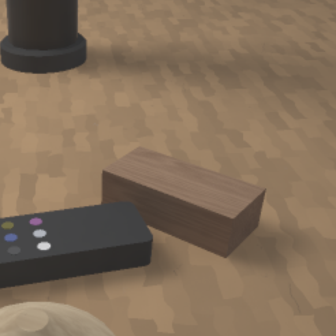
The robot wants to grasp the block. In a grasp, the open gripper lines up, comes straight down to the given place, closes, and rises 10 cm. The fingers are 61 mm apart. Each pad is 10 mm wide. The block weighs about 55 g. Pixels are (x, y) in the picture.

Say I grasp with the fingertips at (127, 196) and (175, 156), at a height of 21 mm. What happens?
It's held firmly, and lifts cleanly.
